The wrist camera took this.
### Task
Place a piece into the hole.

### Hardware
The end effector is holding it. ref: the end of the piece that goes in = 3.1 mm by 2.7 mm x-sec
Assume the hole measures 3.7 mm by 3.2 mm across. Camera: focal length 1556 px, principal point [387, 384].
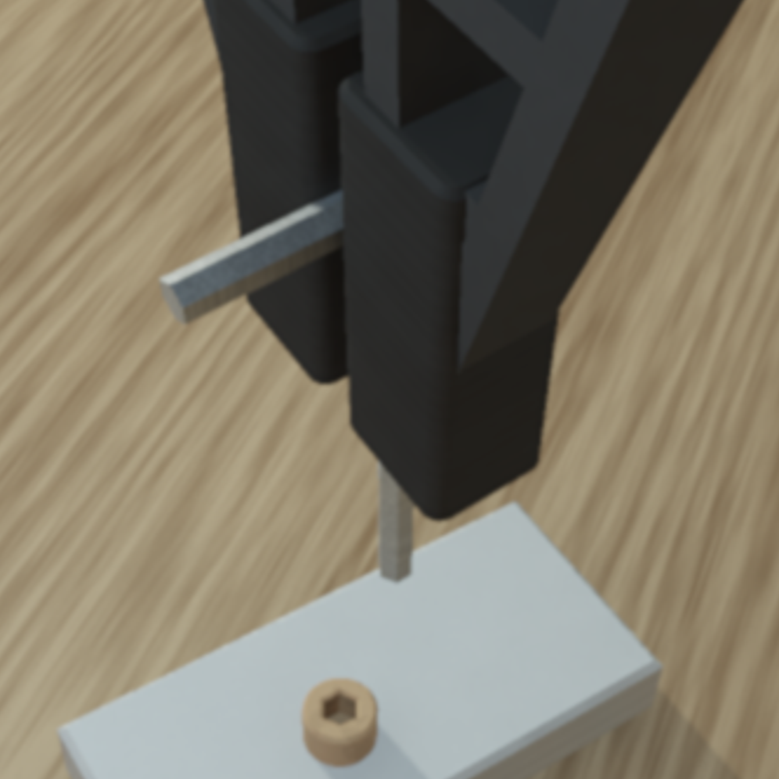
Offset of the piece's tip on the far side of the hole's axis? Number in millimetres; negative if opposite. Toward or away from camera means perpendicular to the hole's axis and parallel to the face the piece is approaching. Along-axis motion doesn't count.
-1

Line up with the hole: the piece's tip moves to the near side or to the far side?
Far side

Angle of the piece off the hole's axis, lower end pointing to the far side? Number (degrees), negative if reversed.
7

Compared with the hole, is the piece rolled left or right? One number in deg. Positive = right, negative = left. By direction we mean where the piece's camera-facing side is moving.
2

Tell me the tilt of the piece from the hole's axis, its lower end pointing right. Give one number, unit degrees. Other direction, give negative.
2
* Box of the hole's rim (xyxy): [323, 692, 357, 723]
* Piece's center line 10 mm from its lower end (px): [395, 505]
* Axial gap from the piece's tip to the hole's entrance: 24 mm
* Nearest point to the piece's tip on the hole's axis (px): [342, 558]
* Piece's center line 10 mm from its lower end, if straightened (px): [399, 493]
